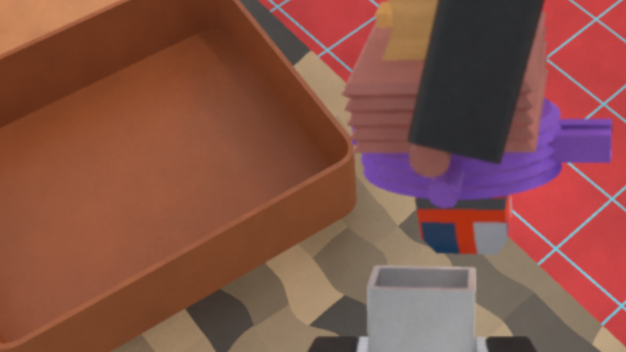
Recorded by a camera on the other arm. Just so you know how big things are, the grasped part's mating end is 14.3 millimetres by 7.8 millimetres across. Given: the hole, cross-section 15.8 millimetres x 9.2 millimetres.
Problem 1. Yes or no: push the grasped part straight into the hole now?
No. Swing the grasped part's back end 6° right and 19° away from the camera, pivoting on its leading end. Twist it 7° counterclockwise, as seen from its back end. Move the grasped part 7.9 mm left. Then guide it straight in.

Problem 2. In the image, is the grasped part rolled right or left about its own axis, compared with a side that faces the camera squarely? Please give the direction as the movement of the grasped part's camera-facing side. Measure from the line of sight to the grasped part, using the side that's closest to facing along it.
left

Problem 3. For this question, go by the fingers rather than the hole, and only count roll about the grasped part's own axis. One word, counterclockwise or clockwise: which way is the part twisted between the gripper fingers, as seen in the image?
clockwise

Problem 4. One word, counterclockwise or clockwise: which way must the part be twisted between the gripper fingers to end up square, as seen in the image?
counterclockwise
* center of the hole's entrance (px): x=422, y=277
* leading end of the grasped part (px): x=469, y=243
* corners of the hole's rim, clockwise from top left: x=380, y=267, x=469, y=269, x=467, y=288, x=373, y=286
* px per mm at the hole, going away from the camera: 2.1
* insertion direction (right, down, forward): [0.01, 0.94, 0.35]
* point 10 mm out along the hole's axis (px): x=422, y=222
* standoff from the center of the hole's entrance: 6.3 mm
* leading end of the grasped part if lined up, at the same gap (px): x=422, y=243
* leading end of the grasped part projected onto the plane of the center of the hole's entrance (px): x=468, y=278
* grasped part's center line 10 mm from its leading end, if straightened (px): x=469, y=186
